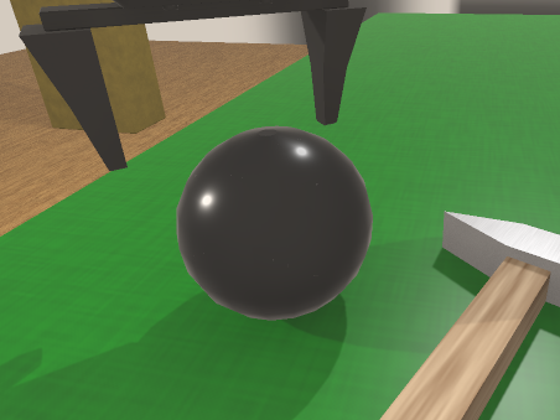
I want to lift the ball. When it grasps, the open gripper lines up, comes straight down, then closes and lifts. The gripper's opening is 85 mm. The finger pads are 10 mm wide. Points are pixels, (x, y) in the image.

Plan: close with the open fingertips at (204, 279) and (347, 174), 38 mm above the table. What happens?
It's held firmly, and lifts cleanly.
